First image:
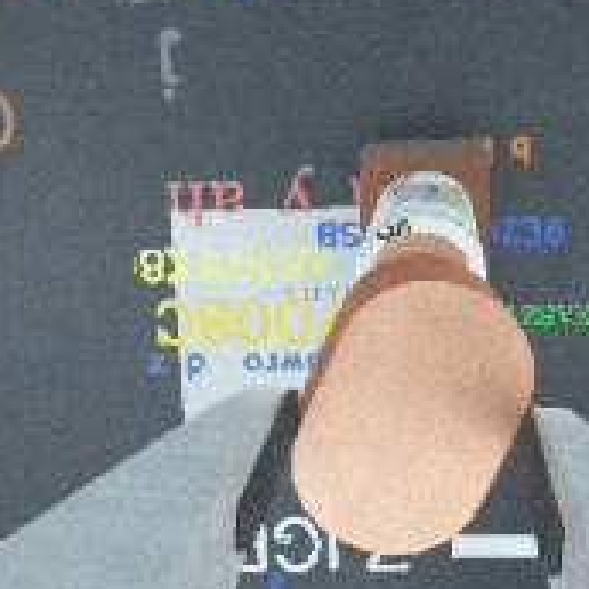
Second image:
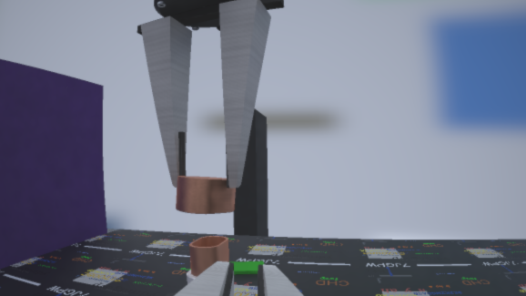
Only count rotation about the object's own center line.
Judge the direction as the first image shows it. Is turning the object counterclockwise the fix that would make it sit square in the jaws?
Yes
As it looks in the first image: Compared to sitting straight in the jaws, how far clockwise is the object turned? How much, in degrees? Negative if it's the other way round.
21
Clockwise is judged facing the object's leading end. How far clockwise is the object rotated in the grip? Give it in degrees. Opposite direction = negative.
-21
